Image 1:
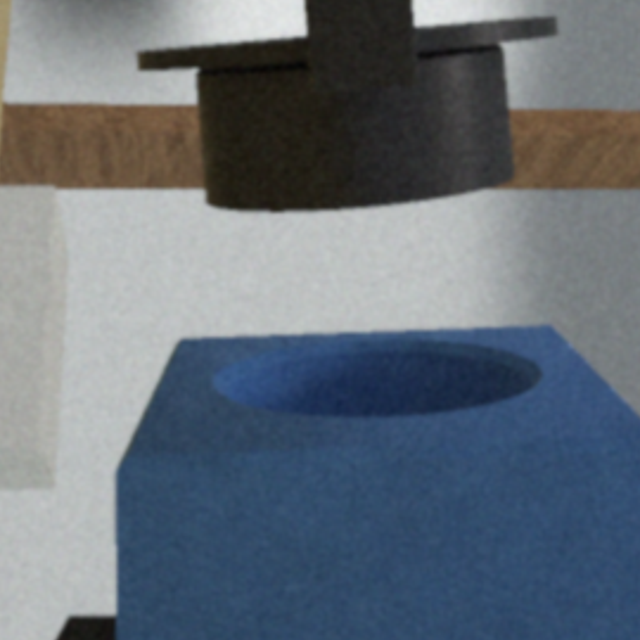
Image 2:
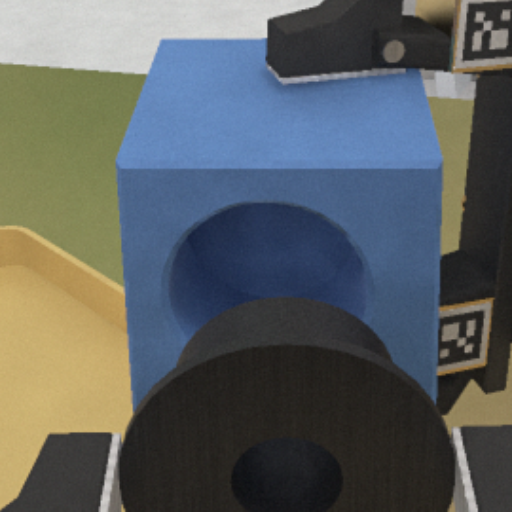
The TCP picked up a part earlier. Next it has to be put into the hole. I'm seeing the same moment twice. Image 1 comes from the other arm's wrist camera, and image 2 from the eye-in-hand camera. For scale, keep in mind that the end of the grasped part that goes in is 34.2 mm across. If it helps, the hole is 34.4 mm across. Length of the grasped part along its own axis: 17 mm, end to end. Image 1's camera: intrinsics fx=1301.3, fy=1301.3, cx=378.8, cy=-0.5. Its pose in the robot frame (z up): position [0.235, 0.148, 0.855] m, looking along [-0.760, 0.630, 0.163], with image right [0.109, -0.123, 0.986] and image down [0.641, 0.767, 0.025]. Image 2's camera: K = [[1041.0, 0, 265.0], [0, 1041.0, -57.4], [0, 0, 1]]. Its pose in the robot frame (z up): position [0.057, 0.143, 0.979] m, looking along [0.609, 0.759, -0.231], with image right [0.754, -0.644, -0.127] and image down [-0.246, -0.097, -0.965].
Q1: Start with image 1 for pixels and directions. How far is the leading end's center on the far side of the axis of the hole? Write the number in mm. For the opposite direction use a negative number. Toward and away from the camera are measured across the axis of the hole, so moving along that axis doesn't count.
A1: -3.5

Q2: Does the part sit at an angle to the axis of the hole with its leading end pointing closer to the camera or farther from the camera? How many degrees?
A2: Farther, 2.3 degrees

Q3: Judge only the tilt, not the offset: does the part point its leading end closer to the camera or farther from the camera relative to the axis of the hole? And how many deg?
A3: Farther, 2.3 degrees
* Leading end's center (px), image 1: x=360, y=186
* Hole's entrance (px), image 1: x=378, y=373
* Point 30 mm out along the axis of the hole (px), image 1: x=372, y=106
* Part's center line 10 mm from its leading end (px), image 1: x=352, y=95
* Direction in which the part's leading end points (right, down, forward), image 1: [0.08, 1.00, -0.01]
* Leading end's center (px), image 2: x=284, y=389
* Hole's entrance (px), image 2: x=267, y=295
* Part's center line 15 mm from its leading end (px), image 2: x=286, y=469
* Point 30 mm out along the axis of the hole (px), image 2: x=259, y=421
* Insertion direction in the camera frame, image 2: [0.04, -0.28, 0.96]
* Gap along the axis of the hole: 21.3 mm
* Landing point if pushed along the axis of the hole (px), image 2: x=287, y=304
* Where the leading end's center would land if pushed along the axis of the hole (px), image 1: x=364, y=381

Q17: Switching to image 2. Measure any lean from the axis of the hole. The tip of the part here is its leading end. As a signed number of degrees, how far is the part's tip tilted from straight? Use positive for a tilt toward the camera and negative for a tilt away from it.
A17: +3.5°

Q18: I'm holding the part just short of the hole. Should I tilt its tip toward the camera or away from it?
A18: Away from the camera.

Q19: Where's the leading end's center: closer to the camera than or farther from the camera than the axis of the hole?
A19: Farther

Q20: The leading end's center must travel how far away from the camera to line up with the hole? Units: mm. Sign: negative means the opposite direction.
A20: -1.5
